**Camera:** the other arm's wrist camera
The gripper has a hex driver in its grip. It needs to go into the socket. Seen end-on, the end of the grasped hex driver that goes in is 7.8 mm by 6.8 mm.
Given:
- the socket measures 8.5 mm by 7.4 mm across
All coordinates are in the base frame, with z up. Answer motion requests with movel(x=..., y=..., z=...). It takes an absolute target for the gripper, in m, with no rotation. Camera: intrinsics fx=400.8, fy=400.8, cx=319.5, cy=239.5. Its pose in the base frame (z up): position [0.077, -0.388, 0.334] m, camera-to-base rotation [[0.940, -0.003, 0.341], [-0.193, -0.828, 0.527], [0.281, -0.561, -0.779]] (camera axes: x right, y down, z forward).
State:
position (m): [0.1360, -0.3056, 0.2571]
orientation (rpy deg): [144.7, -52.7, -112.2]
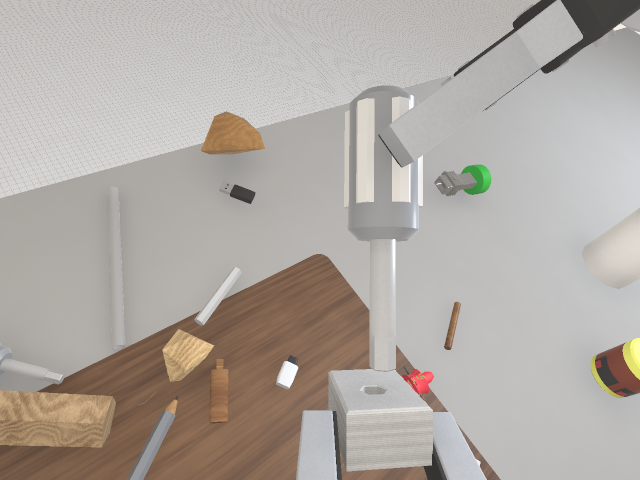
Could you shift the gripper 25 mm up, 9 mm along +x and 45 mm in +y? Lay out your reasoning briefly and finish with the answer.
Now at [0.1360, -0.3056, 0.2571]
Move by [0.0090, 0.0450, 0.0250]
x: 0.1360 + 0.0090 = 0.1450
y: -0.3056 + 0.0450 = -0.2606
z: 0.2571 + 0.0250 = 0.2821
=> movel(x=0.1450, y=-0.2606, z=0.2821)

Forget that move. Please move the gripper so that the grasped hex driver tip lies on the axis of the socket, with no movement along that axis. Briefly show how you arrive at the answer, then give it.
Now at [0.1360, -0.3056, 0.2571]
Move by [0.0022, 0.0056, -0.0083]
x: 0.1360 + 0.0022 = 0.1382
y: -0.3056 + 0.0056 = -0.3000
z: 0.2571 - 0.0083 = 0.2488
=> movel(x=0.1382, y=-0.3000, z=0.2488)
